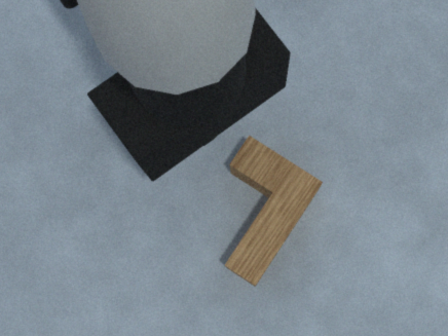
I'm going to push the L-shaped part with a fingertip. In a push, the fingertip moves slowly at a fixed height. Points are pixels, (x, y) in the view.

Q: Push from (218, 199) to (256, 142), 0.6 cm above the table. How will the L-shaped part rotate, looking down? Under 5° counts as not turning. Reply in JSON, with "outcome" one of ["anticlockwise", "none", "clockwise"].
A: {"outcome": "clockwise"}

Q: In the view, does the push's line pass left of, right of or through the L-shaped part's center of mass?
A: Left of it

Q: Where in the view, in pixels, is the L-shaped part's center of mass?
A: (269, 208)
